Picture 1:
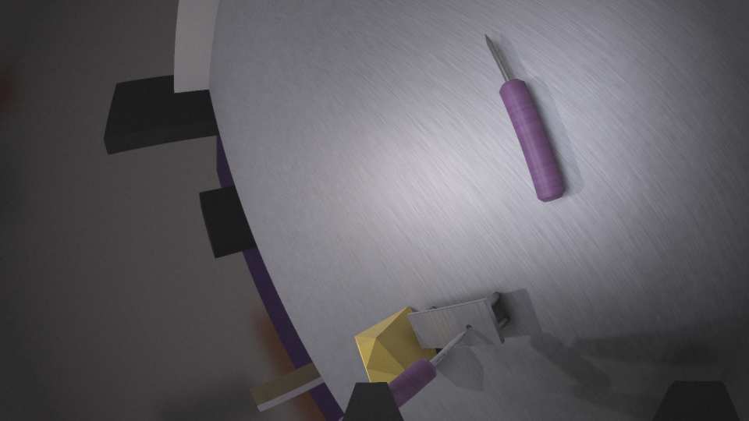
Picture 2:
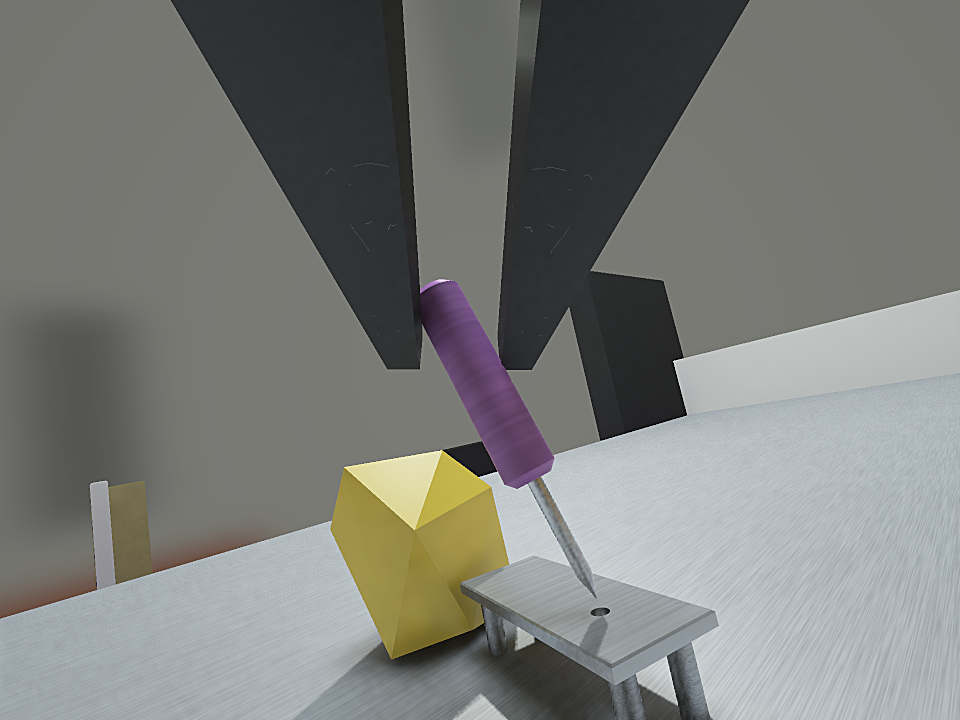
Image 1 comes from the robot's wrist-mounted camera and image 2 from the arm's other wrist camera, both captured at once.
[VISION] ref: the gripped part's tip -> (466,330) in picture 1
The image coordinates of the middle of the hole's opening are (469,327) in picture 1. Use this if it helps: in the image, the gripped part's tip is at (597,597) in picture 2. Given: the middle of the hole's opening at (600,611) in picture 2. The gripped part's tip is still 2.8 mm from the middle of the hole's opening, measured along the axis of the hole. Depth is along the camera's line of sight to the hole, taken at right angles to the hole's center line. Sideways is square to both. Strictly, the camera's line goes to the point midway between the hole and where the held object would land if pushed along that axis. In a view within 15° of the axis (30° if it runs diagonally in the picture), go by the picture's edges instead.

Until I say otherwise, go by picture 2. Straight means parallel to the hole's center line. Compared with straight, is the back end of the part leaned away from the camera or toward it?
Away from the camera
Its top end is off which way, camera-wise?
Away from the camera.
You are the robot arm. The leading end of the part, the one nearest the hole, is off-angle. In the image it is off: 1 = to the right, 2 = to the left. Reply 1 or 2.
1
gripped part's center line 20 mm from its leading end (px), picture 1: (439,357)
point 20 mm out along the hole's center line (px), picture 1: (445,348)
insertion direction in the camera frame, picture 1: [0.77, -0.20, 0.61]
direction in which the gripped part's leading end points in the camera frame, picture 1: [0.77, -0.46, 0.44]
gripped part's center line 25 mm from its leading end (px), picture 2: (536,483)
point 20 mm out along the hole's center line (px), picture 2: (577,510)
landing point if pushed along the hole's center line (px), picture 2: (600,612)
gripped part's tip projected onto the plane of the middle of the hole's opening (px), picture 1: (469,328)
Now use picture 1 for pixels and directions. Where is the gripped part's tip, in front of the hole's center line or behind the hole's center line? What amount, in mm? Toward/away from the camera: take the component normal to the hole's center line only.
0.1 mm in front
